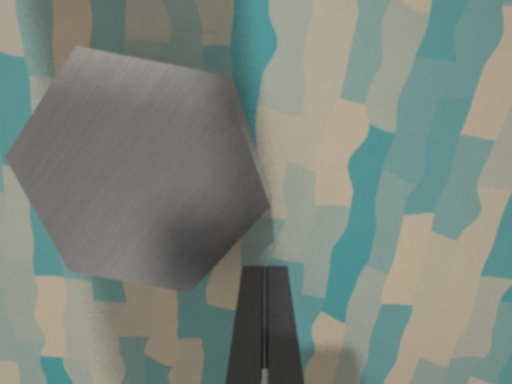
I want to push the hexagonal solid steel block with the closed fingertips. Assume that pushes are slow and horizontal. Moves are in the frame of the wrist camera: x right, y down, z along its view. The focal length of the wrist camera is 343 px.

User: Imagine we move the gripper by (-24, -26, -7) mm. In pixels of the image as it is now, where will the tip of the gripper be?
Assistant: (192, 212)

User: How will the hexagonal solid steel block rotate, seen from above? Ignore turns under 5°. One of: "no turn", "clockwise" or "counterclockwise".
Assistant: no turn

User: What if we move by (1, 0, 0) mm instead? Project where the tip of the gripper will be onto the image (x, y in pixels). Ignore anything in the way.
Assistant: (268, 287)
